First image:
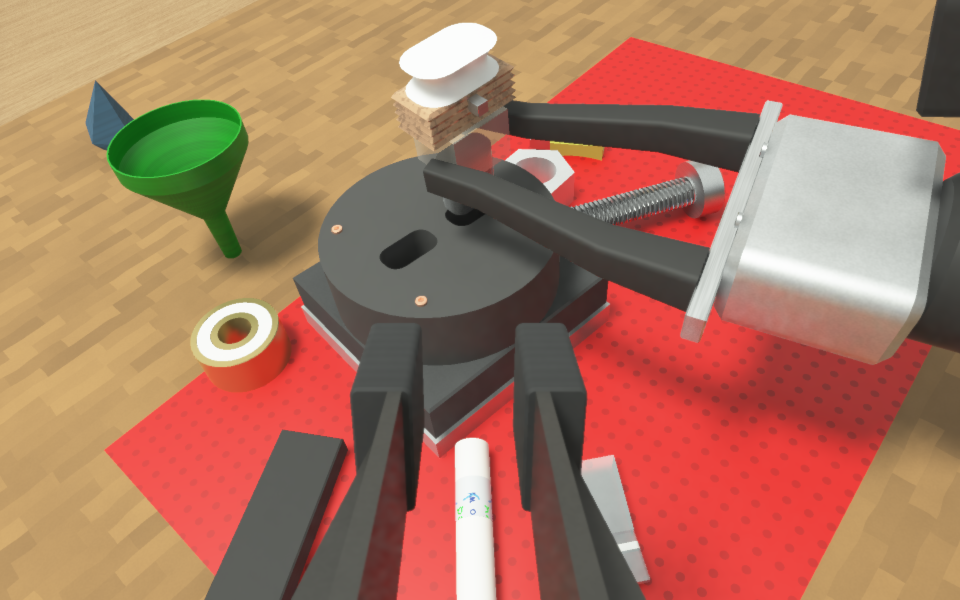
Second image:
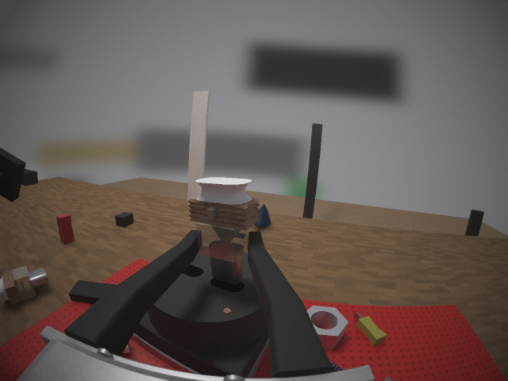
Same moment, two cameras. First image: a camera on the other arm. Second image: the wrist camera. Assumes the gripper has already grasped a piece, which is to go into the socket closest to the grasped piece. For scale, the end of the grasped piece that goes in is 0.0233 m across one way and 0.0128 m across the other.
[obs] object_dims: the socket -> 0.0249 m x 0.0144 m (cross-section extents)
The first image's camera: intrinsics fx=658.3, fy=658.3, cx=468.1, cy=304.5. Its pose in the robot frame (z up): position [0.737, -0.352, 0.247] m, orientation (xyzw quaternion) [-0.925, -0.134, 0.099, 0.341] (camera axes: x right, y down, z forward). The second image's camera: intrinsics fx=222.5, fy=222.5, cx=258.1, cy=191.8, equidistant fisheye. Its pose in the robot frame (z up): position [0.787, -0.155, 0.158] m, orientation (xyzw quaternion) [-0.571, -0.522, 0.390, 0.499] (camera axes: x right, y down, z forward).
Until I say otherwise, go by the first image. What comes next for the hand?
Swing the piece's upper end 4° to the far side, pivoting on its bottom. Then guide it straight in.
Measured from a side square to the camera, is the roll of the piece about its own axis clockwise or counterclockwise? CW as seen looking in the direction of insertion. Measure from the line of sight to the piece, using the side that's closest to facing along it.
Counterclockwise
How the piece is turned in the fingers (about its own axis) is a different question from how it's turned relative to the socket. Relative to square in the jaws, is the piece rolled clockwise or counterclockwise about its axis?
Clockwise
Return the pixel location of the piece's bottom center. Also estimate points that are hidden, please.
(470, 197)
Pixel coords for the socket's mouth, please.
(472, 207)
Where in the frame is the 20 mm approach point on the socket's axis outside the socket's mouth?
(468, 170)
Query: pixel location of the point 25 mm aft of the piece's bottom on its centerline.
(463, 151)
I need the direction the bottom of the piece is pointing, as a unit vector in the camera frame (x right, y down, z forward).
[0.11, 0.60, 0.79]
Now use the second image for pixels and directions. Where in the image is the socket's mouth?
(227, 283)
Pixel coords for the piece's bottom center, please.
(227, 277)
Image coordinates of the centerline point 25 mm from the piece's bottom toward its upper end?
(225, 246)
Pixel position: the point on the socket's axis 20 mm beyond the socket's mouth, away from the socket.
(227, 259)
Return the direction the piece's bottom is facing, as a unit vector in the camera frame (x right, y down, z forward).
[0.00, 0.98, 0.21]
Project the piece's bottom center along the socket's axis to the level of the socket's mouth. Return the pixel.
(227, 283)
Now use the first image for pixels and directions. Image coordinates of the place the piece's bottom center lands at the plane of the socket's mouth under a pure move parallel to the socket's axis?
(471, 207)
